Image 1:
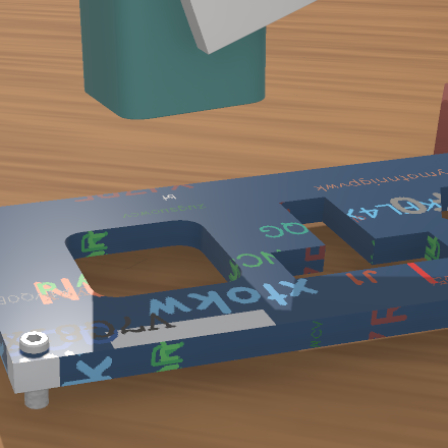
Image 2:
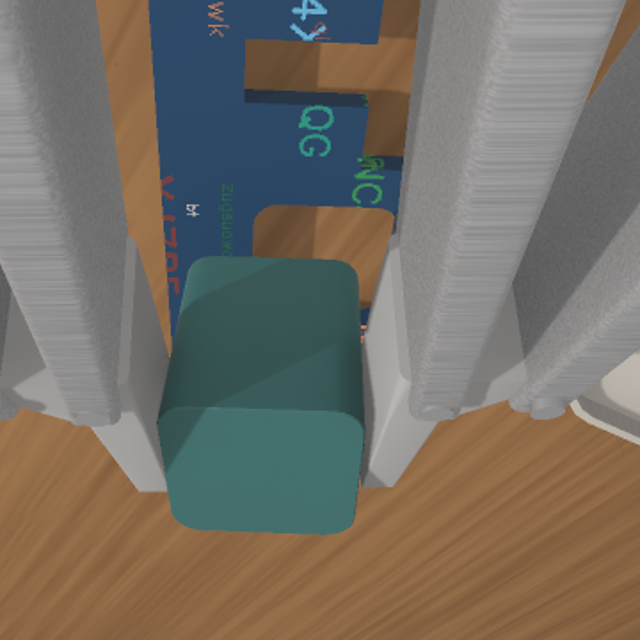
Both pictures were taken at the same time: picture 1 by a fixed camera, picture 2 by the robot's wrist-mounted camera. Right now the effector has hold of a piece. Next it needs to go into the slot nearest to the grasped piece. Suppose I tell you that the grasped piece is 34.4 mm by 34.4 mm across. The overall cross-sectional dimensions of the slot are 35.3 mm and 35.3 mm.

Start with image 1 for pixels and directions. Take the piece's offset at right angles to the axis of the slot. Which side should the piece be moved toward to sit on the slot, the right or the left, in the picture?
left
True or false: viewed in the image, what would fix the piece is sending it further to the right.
False
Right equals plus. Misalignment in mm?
4.1 mm
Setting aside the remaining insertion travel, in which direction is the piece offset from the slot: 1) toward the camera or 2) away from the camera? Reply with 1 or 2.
2
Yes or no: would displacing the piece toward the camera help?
Yes
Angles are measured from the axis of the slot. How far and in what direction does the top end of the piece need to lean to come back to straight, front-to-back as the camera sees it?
3° toward the camera
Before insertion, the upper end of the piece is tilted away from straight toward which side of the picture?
Left
